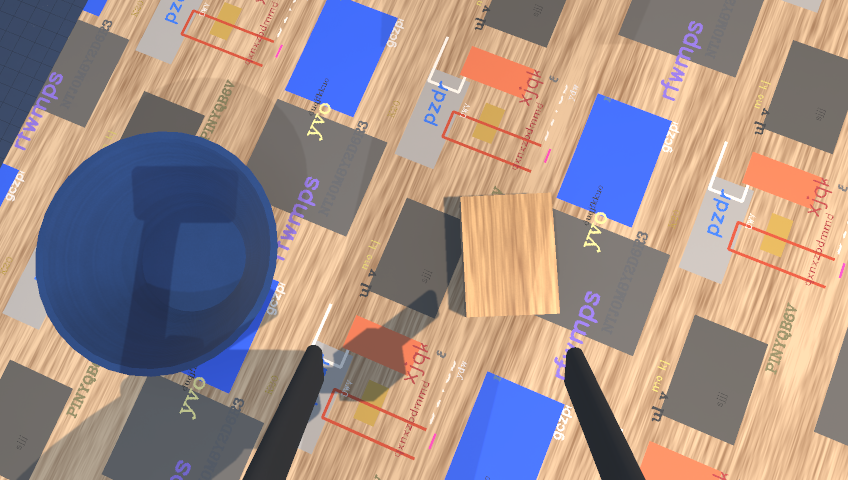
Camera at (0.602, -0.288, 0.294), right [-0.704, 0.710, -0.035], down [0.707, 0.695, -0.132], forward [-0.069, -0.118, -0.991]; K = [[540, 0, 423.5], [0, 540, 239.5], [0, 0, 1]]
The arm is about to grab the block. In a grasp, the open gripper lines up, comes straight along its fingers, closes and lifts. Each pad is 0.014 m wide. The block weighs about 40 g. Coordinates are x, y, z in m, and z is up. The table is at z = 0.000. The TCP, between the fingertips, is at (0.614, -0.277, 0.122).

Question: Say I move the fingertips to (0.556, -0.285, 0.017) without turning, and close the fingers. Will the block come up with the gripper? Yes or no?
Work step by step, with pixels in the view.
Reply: Open fingertips: (436, 252) and (583, 252)
Their height above the table: 0.017 m
Way in: clear.
The fingers overlap it by 0.011 m from their tips.
Width at the pads: 0.045 m
Once gripped, the pads press on it head-on.
Weight: about 40 g
Center of mass: (506, 256)
The pads can hold that.
Answer: Yes

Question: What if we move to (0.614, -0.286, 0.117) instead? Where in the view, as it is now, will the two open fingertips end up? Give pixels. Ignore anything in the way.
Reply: (308, 341) and (539, 343)

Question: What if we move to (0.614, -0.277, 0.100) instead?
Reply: (337, 357) and (550, 359)

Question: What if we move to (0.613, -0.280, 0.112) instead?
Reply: (326, 353) and (552, 355)

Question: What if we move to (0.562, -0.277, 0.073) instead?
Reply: (439, 261) and (624, 262)
